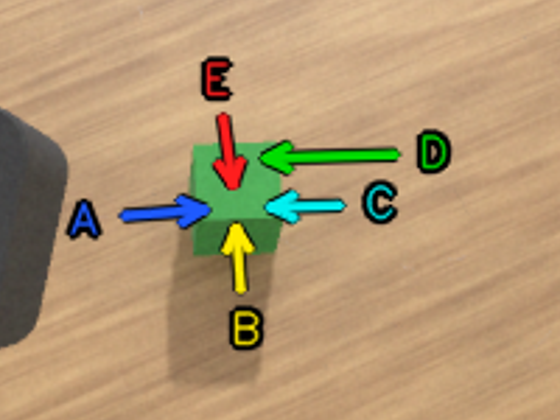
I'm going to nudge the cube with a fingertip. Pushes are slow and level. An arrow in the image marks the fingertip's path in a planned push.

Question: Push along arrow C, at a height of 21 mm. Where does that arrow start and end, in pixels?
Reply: From (339, 205) to (271, 207)

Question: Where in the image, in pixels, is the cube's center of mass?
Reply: (234, 199)

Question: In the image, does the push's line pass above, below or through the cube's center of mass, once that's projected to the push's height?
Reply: Below it

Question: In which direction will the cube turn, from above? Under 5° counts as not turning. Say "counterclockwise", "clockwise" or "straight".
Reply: clockwise
